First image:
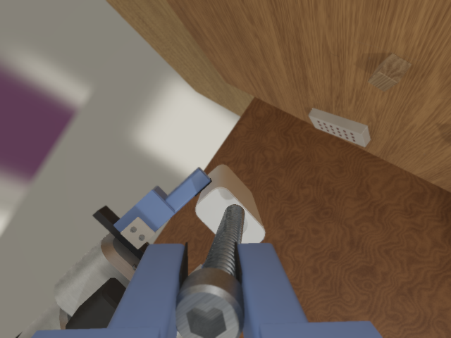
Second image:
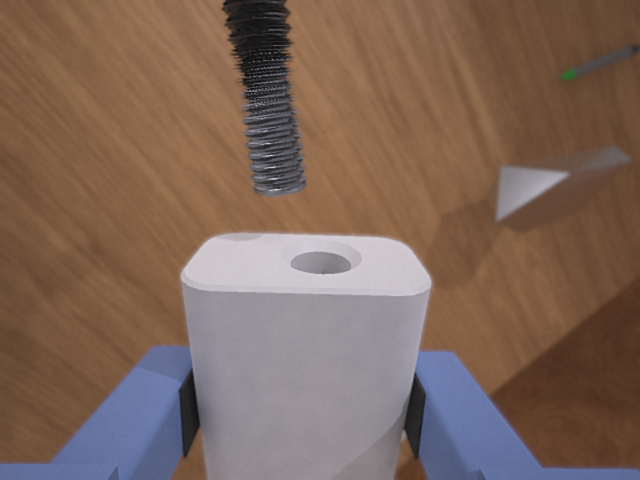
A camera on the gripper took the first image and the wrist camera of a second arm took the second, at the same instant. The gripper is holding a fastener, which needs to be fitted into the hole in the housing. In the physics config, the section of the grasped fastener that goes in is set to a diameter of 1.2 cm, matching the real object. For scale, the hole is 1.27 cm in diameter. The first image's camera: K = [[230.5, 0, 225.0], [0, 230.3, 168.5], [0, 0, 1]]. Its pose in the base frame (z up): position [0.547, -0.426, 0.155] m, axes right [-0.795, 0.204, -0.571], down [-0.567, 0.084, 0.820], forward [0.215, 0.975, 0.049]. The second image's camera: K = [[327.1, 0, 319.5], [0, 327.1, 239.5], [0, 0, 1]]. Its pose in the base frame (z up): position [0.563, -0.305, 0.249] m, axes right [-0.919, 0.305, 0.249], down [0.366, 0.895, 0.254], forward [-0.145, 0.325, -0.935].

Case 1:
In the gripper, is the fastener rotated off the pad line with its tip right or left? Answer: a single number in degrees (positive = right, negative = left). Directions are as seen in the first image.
10.9
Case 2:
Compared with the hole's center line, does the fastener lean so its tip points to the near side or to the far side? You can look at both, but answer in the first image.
Far side
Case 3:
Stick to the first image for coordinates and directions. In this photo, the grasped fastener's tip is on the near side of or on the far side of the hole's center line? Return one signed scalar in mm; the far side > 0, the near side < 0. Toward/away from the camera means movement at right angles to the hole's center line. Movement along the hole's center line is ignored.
-12.1
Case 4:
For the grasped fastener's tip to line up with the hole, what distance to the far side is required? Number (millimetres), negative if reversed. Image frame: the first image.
12.1
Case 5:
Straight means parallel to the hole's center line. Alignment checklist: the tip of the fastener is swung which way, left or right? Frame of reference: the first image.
right
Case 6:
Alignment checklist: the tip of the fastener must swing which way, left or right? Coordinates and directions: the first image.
left
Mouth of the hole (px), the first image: (234, 224)
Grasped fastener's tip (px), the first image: (235, 213)
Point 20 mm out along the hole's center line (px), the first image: (235, 240)
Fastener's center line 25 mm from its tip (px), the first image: (229, 232)
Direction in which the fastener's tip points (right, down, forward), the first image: [0.13, -0.16, 0.98]
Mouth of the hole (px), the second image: (321, 255)
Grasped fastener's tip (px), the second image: (280, 188)
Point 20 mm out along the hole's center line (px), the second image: (326, 156)
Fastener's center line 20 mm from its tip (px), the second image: (266, 85)
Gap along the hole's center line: 11.9 mm
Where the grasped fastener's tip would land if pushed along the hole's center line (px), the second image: (280, 239)
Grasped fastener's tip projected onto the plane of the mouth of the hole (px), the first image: (234, 206)
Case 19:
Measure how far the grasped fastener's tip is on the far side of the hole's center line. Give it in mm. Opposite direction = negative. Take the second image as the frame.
8.2
